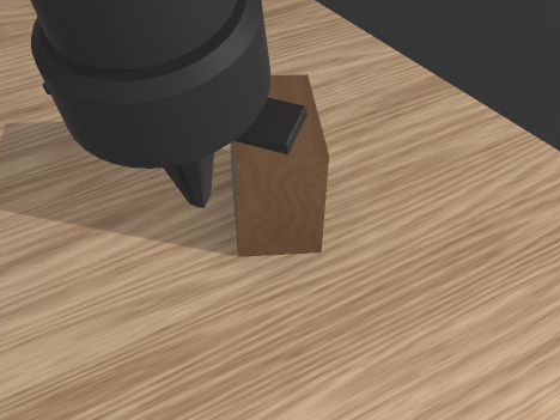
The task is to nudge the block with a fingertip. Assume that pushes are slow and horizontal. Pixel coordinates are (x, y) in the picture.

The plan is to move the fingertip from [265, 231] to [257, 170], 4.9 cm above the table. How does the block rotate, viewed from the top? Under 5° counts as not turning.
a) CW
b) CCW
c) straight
a
